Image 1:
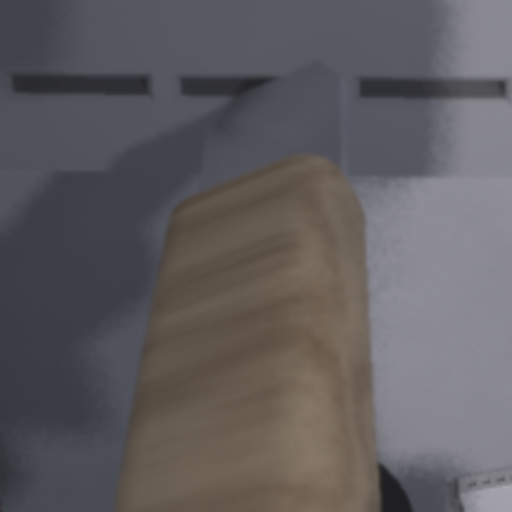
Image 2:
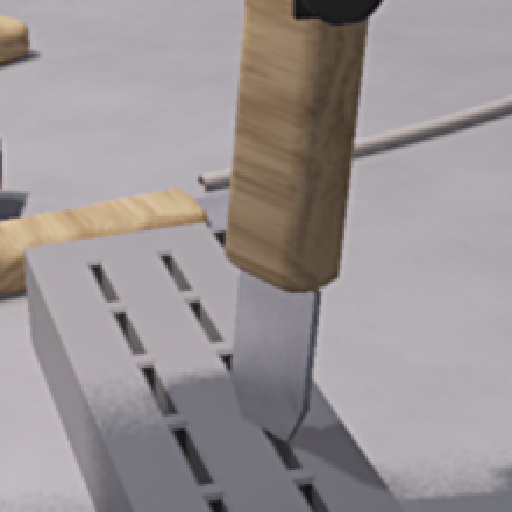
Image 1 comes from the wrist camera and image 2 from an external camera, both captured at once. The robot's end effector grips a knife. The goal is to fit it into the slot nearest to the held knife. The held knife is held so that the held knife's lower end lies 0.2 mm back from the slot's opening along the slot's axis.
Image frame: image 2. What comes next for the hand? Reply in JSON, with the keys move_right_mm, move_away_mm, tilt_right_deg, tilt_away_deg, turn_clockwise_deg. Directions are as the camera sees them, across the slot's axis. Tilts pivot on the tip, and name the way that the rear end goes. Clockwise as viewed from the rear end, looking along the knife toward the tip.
{"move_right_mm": 2.7, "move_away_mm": -3.3, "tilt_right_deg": -5, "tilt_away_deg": -4, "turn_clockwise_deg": 25}
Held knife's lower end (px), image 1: (278, 81)
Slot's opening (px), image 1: (251, 90)
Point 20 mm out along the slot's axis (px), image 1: (233, 151)
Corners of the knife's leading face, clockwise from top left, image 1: (236, 95), (318, 61), (321, 66), (239, 100)
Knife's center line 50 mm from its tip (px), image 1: (258, 310)
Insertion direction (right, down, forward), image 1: [-0.05, -0.36, 0.93]
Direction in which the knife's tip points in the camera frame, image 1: [-0.09, -0.46, 0.88]
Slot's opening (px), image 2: (279, 438)
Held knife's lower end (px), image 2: (265, 428)
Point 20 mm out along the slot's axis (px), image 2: (279, 347)
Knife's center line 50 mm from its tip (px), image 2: (289, 185)
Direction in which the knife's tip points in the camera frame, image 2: [-0.05, 0.91, 0.42]
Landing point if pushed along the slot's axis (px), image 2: (265, 429)
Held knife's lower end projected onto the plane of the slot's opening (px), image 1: (278, 80)

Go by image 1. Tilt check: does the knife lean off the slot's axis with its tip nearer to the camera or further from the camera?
Nearer

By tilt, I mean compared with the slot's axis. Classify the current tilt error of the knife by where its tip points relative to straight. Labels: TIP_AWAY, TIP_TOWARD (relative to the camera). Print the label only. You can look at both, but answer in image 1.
TIP_TOWARD
